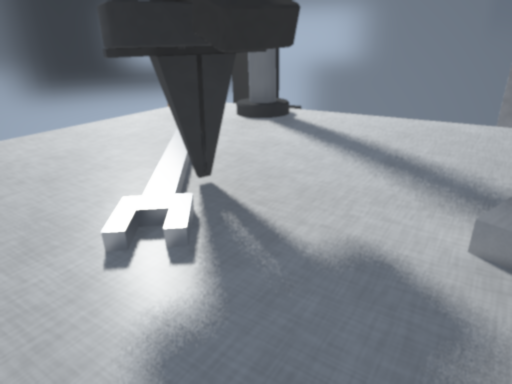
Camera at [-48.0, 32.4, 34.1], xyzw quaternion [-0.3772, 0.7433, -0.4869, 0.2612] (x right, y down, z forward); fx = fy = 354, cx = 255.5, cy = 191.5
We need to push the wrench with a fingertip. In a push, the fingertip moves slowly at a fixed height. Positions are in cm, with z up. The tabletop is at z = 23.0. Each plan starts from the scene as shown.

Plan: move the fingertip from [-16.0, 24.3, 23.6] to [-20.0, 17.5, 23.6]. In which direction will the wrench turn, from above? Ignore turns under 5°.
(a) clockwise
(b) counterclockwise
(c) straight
a

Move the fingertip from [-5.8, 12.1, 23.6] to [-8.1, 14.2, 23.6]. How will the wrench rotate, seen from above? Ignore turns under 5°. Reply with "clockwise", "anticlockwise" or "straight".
straight

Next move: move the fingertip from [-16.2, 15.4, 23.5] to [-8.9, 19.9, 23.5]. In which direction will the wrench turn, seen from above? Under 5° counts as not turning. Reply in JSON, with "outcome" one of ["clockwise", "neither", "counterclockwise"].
{"outcome": "counterclockwise"}

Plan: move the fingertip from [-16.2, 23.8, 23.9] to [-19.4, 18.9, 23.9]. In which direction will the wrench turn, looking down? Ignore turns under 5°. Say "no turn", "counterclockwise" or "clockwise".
clockwise

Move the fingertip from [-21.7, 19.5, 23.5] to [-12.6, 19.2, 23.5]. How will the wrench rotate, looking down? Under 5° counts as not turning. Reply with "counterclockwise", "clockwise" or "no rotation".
counterclockwise
